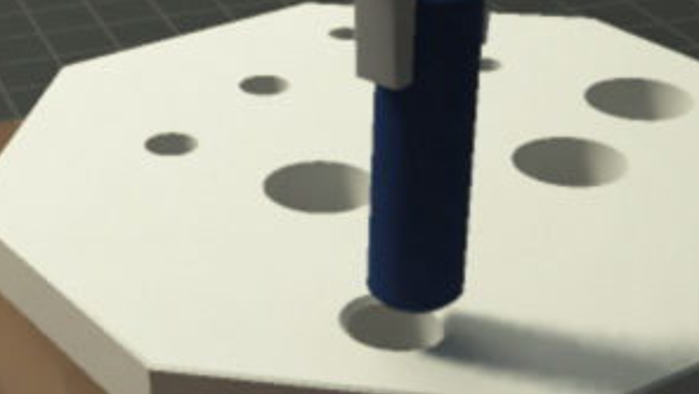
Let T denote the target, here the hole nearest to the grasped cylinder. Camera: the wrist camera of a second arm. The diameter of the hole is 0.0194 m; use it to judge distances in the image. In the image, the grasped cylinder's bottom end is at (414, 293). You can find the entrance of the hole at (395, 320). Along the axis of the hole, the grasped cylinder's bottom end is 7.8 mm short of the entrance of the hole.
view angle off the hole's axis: 58°
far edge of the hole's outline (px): (397, 295)

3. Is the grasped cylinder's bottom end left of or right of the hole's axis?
right

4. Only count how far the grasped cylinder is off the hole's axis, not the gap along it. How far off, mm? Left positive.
-3.4 mm

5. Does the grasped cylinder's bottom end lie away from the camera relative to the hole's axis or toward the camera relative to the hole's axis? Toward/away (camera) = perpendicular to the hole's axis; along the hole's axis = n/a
toward

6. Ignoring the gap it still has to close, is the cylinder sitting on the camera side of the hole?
Yes
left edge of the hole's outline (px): (347, 317)
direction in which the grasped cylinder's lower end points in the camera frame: [0.04, 0.87, 0.50]
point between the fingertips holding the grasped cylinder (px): (422, 59)
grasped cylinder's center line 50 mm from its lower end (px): (427, 57)
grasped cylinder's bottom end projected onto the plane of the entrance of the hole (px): (412, 327)
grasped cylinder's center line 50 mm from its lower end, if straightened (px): (428, 57)

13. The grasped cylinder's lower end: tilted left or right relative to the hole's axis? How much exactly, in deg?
0°
